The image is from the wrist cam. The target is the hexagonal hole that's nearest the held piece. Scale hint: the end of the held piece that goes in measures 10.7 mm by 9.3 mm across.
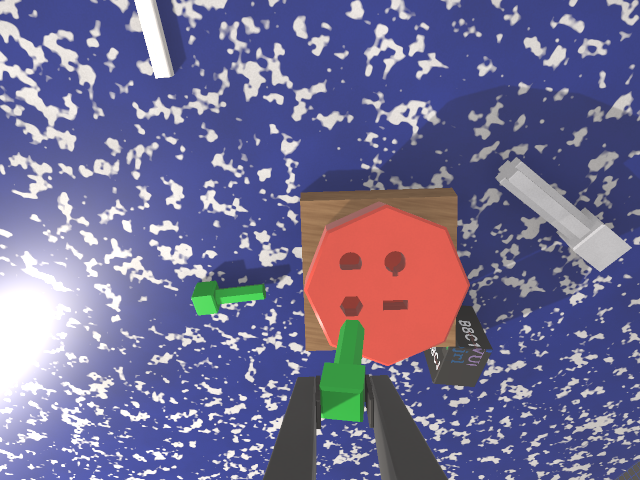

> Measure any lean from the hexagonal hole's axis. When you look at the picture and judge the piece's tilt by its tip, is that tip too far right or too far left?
The tip is too far right.
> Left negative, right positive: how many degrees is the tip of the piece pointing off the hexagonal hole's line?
13°
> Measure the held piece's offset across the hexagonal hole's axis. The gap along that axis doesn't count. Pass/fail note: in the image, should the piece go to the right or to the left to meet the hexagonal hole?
To the right
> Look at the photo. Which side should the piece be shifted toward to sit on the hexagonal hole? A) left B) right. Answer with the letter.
B
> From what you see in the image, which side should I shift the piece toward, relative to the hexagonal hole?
The right
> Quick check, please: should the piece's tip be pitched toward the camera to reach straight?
No
